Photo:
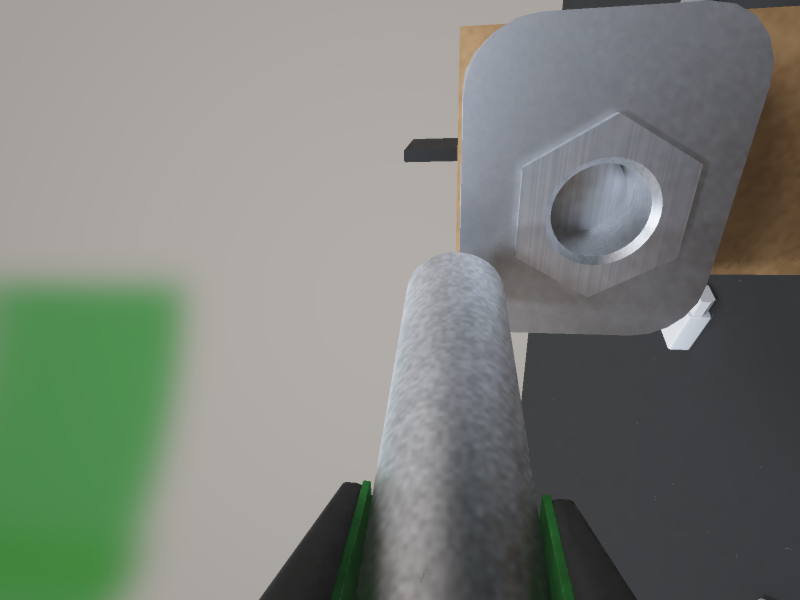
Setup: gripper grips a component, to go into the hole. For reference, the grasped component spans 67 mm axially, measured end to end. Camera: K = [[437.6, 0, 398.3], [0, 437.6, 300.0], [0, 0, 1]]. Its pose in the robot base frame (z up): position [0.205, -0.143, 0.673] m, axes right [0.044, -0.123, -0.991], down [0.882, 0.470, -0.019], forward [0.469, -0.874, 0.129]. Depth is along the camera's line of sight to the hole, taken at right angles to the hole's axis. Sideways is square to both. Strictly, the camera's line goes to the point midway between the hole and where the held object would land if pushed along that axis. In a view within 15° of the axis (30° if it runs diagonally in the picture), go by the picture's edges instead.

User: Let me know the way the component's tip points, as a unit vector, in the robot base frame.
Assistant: [-0.12, -0.99, 0.01]
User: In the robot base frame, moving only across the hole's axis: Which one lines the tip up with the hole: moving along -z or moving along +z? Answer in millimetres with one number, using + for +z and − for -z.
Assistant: -27
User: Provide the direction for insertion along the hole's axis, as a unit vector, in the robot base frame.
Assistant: [0.00, -1.00, 0.00]
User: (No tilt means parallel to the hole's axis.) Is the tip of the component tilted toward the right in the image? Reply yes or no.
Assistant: yes
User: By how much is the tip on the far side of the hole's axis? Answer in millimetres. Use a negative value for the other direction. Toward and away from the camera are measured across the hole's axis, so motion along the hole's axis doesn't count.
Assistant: 0
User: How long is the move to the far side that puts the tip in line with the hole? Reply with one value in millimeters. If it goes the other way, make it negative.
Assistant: 0
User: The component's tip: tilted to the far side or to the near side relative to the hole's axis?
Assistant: Near side
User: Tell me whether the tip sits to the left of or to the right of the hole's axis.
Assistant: Left
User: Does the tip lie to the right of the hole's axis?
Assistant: No
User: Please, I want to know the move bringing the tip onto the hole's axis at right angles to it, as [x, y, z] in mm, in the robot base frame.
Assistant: [-11.4, 0.0, -26.8]
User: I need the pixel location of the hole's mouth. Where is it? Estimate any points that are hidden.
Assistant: [602, 214]
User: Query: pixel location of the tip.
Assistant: [454, 294]
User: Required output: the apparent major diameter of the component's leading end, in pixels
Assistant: 96
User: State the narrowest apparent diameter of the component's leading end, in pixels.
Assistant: 79
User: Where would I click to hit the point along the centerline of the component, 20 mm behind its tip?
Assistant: [454, 371]
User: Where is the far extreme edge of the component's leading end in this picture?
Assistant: [472, 329]
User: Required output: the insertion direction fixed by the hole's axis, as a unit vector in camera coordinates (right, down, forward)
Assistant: [0.12, -0.47, 0.87]
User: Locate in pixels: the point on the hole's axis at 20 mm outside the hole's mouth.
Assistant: [641, 255]
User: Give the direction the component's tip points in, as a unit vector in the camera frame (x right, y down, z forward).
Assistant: [0.11, -0.58, 0.81]
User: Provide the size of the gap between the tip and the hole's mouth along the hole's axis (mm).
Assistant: 11
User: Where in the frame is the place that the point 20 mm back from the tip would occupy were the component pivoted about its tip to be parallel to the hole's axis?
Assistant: [453, 358]
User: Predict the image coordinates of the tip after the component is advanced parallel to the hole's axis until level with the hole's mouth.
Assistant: [455, 269]
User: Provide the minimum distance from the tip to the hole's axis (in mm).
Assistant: 29
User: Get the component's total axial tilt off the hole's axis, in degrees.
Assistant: 7
